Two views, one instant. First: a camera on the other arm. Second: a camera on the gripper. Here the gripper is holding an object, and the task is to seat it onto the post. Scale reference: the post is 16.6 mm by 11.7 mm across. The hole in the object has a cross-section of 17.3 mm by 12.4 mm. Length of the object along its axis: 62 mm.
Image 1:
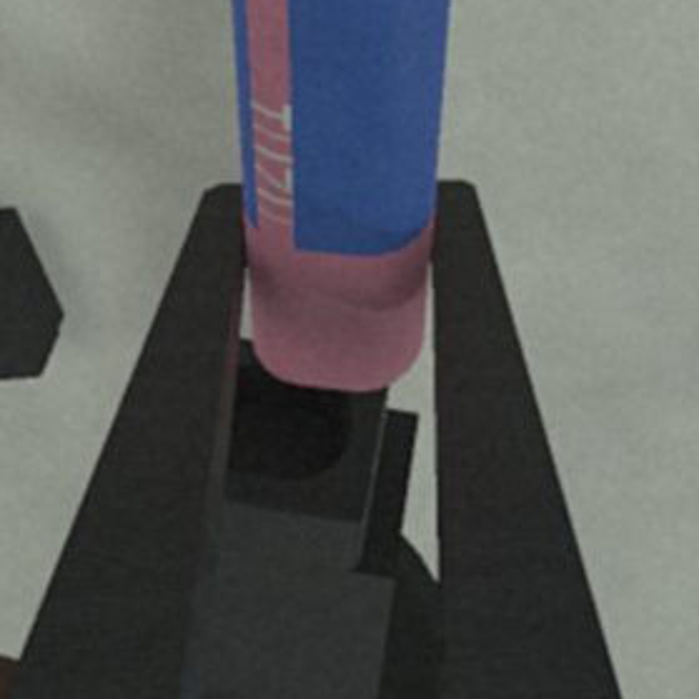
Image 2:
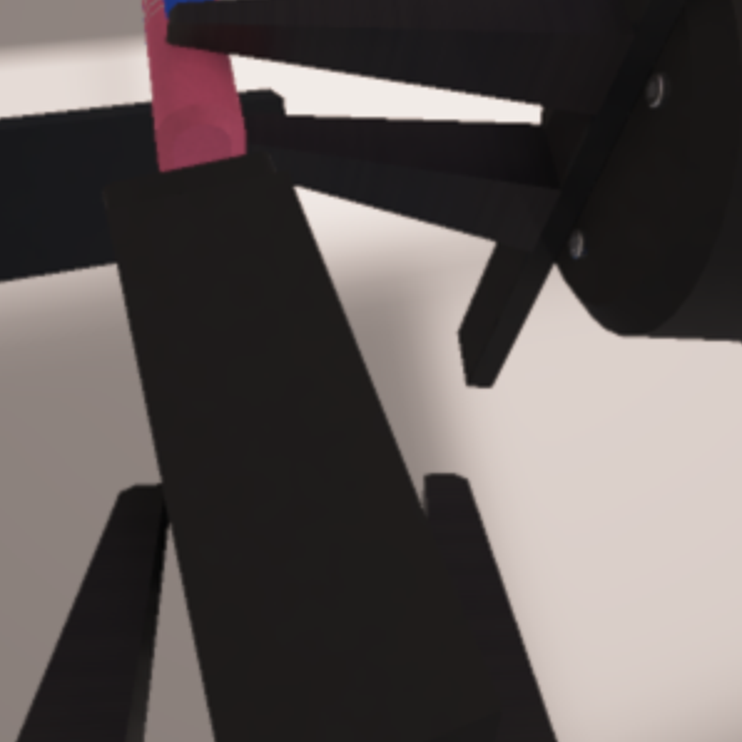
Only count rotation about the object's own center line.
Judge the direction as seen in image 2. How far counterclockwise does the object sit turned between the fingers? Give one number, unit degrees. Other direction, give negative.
0
